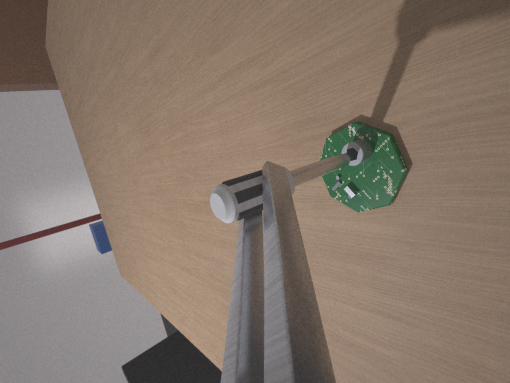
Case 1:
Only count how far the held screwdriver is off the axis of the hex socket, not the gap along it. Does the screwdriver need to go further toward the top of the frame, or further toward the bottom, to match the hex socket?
Further toward the top
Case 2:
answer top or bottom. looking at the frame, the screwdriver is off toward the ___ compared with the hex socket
bottom
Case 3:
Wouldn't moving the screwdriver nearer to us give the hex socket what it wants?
Yes
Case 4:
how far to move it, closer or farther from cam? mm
closer, 2 mm
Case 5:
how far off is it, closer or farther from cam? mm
farther, 2 mm
